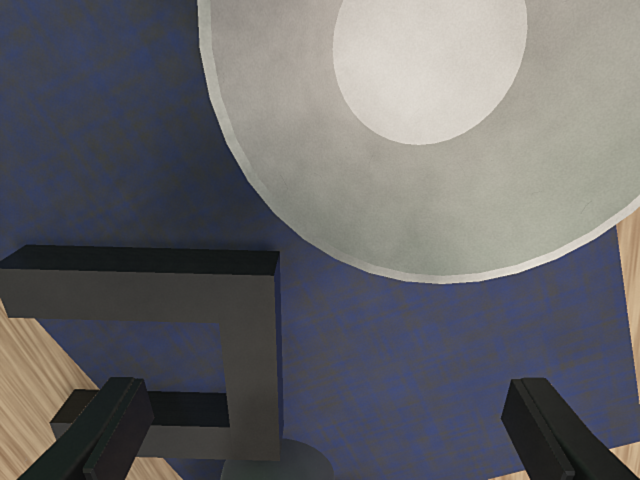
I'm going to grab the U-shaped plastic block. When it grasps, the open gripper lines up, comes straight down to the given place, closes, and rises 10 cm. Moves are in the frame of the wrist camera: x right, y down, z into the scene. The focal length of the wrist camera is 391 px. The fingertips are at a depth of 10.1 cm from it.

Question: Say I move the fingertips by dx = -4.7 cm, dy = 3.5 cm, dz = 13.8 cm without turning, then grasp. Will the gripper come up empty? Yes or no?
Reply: No

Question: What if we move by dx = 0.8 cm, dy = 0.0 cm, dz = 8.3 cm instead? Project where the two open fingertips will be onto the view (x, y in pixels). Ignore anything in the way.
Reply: (243, 327) and (439, 327)
